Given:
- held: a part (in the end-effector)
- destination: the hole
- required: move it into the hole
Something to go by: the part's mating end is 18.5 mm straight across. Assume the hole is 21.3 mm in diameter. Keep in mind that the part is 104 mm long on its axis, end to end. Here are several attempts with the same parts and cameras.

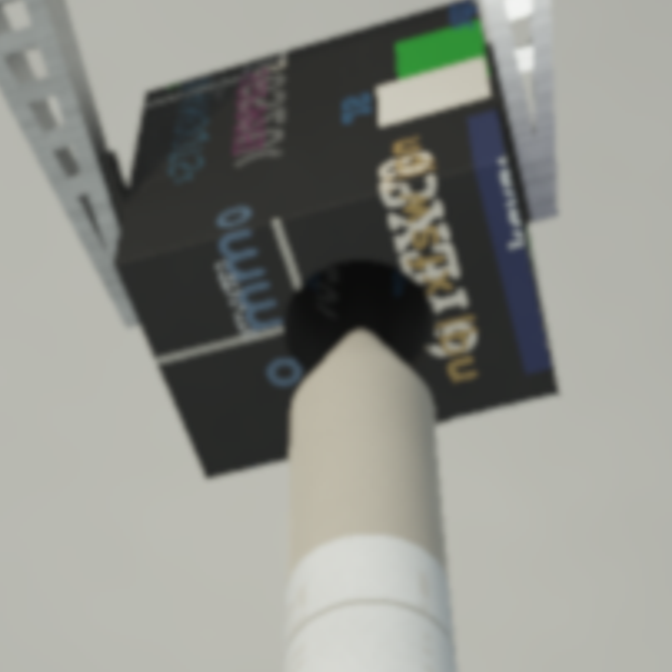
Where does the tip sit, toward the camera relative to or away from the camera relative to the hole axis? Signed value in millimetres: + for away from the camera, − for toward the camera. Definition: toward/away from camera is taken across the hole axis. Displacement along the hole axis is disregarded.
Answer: 0.0

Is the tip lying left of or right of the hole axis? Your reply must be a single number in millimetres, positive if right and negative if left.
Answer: 0.0

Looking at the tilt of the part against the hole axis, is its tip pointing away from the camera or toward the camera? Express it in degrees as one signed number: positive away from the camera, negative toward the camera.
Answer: 0.0

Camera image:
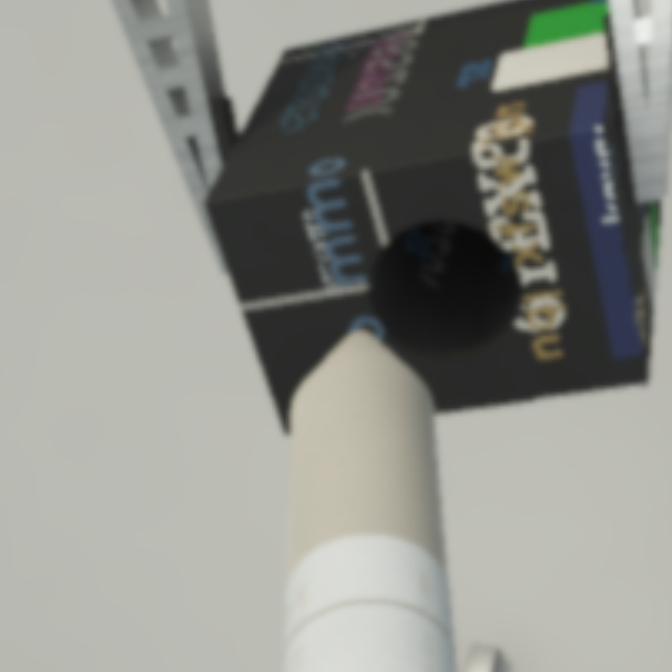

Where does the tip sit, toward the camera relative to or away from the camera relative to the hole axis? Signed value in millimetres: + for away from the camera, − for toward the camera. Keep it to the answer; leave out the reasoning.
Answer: +8.2

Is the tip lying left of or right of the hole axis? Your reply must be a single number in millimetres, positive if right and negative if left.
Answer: -9.0

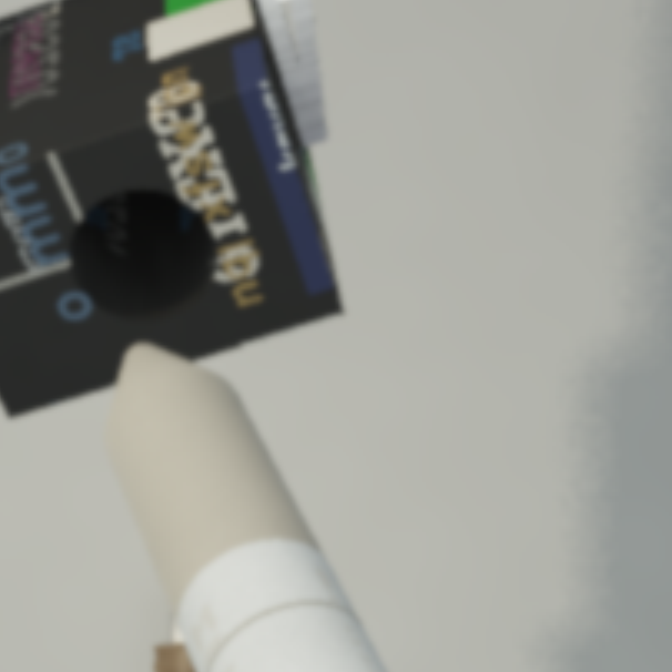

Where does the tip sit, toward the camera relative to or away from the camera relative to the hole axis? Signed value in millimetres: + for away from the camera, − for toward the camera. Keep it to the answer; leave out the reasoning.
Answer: +3.4

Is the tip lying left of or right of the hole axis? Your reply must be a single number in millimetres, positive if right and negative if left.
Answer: -1.0

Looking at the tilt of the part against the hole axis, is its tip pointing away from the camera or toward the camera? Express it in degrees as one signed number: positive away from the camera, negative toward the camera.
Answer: 0.0

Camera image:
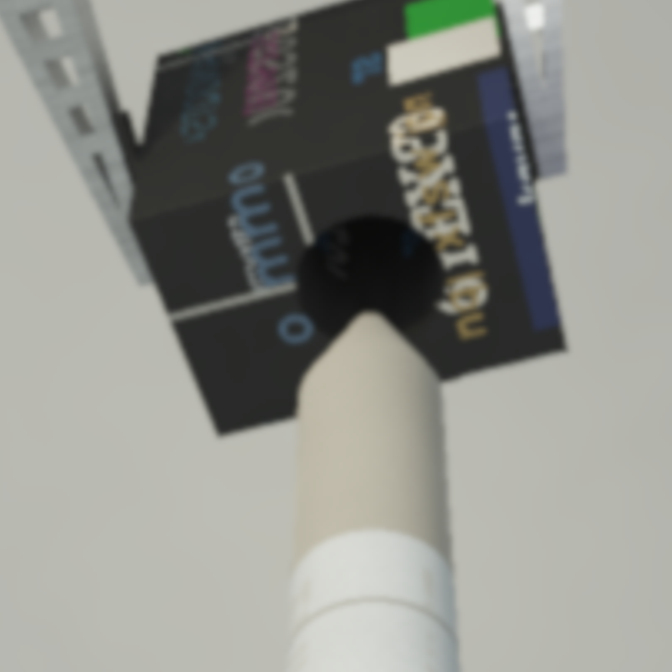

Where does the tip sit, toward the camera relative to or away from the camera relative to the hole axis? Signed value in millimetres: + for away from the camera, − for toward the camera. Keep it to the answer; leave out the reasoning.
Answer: +0.3

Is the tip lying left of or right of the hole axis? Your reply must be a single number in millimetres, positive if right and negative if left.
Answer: -0.3

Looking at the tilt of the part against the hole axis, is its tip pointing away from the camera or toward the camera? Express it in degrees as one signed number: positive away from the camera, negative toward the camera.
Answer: -2.1

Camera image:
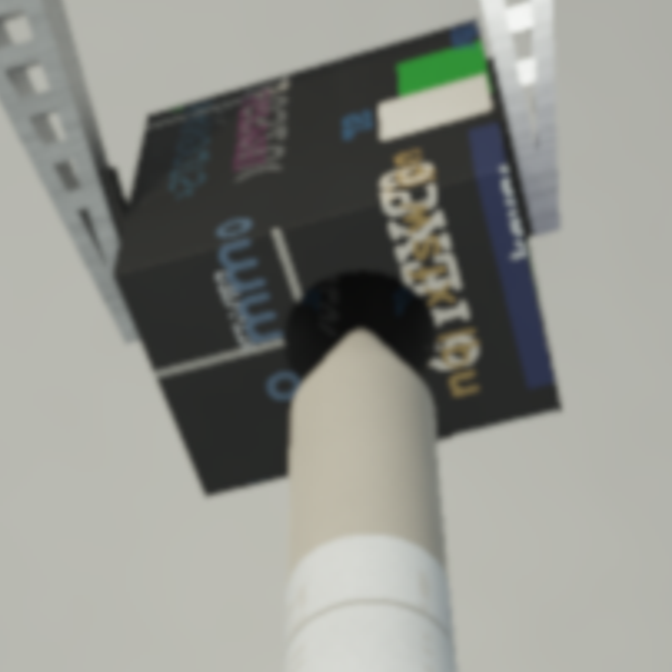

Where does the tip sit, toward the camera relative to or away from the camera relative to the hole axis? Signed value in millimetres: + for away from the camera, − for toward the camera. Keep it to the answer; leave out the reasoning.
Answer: -0.2

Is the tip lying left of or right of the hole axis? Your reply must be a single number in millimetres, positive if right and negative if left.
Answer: 0.0

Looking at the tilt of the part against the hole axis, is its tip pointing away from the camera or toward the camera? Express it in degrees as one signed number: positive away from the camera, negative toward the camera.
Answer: -2.7

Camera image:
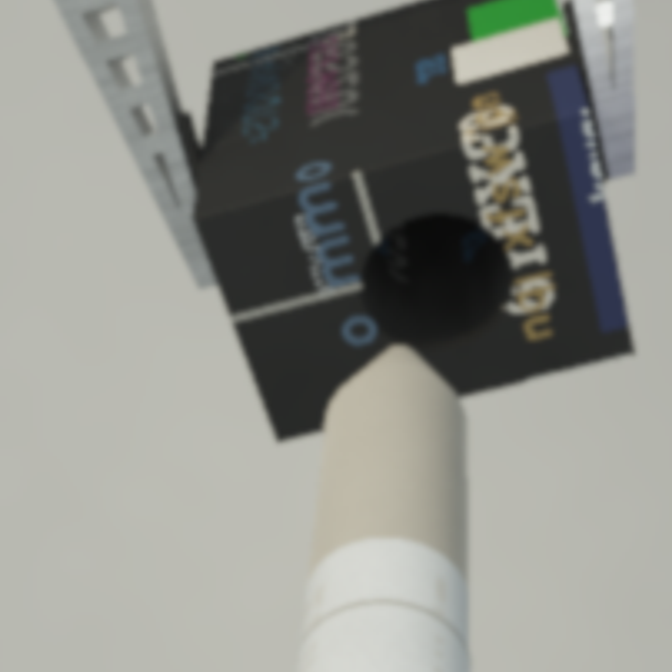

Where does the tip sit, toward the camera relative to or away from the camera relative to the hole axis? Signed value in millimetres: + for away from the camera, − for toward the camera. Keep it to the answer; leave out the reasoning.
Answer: +6.5

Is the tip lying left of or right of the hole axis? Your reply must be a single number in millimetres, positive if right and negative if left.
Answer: -6.0

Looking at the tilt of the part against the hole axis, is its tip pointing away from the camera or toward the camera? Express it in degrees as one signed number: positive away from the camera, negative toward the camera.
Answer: +0.5

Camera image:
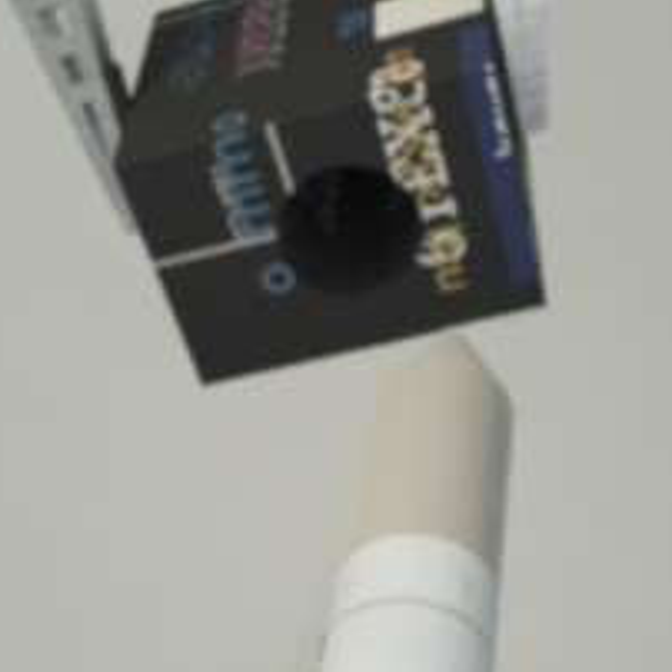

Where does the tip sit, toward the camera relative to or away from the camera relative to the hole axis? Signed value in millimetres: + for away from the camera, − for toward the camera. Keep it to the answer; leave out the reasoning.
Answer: +6.6

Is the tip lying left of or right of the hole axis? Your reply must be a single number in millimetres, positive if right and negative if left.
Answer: +14.1

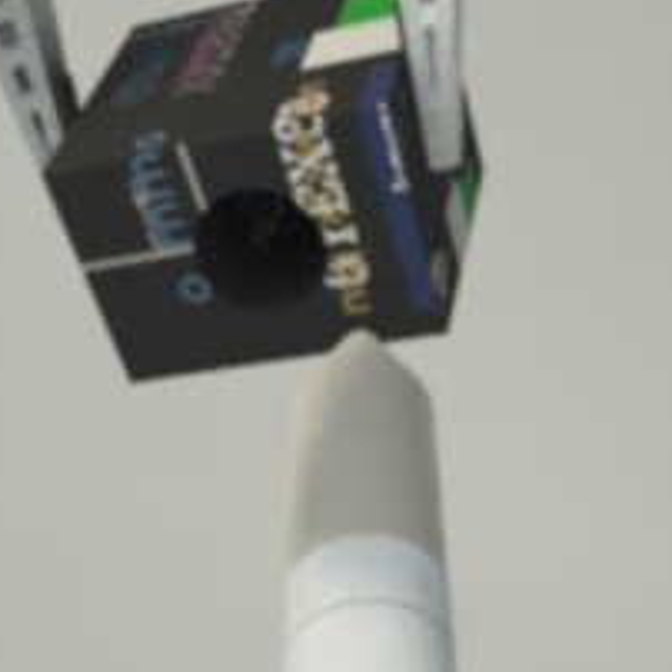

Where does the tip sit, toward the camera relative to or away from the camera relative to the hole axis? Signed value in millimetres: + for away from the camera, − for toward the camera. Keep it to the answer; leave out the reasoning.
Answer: -7.9

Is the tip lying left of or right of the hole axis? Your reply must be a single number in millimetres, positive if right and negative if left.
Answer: +17.7

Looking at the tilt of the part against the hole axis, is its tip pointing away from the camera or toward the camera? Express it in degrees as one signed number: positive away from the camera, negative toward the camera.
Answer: +3.7
